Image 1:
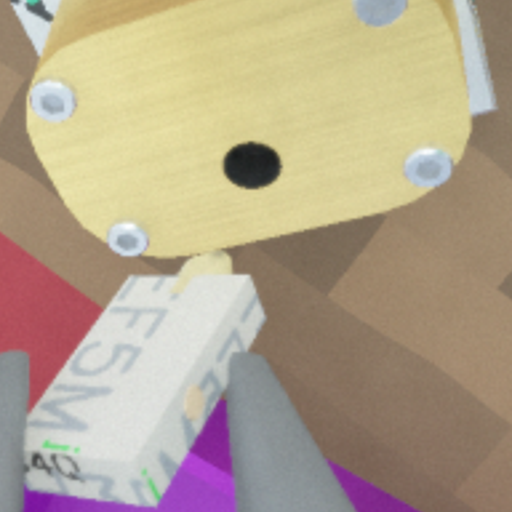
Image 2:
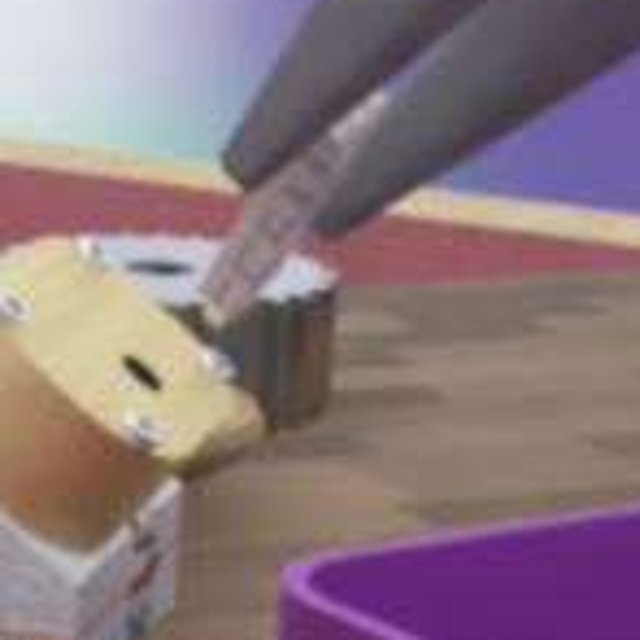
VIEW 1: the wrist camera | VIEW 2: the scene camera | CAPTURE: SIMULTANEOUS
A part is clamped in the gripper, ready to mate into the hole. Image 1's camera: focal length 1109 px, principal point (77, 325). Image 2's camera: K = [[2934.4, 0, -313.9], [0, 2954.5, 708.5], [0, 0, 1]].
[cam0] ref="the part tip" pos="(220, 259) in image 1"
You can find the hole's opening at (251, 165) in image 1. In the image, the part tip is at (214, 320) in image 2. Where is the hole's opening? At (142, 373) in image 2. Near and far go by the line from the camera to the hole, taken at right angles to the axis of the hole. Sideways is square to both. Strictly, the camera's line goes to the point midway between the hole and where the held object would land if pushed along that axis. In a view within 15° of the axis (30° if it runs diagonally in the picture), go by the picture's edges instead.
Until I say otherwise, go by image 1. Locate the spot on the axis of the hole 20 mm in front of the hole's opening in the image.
(240, 290)
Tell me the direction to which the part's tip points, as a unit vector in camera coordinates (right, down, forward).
[0.48, -0.64, 0.60]
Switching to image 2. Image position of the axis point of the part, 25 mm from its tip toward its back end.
(315, 156)
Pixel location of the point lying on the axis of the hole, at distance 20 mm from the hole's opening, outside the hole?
(252, 248)
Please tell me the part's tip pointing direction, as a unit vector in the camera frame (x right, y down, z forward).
[-0.32, 0.63, 0.71]
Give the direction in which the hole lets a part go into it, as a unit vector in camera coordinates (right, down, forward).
[-0.56, 0.67, 0.49]
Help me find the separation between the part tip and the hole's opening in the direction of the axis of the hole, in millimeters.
11.8 mm
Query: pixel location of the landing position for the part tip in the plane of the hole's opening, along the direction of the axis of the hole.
(149, 393)
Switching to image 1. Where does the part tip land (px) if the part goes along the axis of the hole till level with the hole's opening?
(228, 189)
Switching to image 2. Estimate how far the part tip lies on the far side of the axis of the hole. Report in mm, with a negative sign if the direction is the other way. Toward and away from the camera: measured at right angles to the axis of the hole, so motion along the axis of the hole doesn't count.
-3.7
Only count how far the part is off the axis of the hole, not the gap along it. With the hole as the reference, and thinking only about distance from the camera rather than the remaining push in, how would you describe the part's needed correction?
Further from the camera
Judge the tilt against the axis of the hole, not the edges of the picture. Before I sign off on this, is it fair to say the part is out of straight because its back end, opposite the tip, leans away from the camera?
No
